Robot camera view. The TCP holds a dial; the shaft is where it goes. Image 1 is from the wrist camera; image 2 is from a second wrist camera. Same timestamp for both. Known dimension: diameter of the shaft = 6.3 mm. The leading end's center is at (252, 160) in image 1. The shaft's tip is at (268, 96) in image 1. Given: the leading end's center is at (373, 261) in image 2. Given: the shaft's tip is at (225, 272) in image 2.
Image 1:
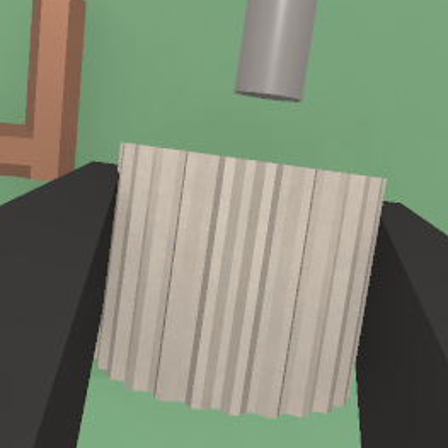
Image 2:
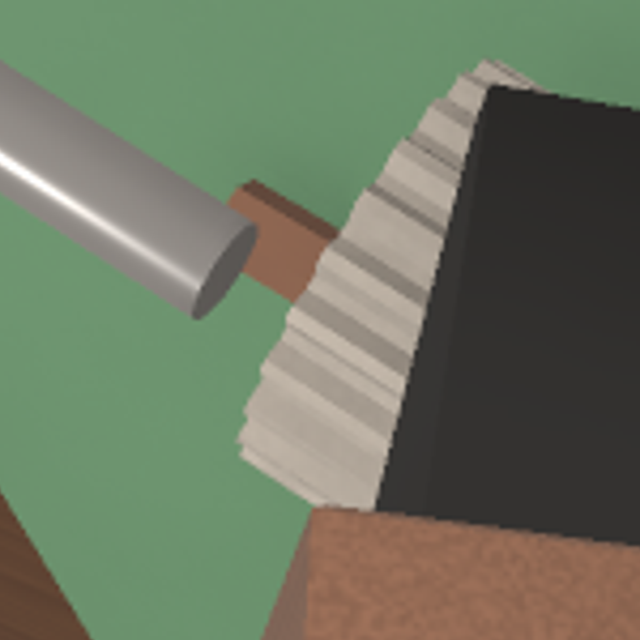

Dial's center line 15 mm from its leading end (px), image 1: (231, 305)
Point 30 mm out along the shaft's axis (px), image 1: (222, 408)
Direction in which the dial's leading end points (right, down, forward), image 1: [0.14, -0.98, -0.14]
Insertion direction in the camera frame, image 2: [-0.83, -0.53, 0.15]
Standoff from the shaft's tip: 0.59 cm
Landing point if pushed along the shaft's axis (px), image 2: (286, 206)
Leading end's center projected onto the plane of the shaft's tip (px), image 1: (261, 100)
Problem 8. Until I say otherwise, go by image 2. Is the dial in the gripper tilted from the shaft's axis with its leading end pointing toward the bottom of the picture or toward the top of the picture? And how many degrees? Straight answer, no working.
0 degrees
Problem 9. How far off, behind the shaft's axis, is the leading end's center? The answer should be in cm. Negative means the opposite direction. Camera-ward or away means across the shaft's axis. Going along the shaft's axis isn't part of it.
0.38
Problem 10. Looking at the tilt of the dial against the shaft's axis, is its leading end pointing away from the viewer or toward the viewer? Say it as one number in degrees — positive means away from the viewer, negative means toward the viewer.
0
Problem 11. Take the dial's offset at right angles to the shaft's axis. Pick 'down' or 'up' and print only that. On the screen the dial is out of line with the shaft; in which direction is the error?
up
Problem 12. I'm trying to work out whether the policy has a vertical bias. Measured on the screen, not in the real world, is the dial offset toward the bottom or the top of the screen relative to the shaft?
Top
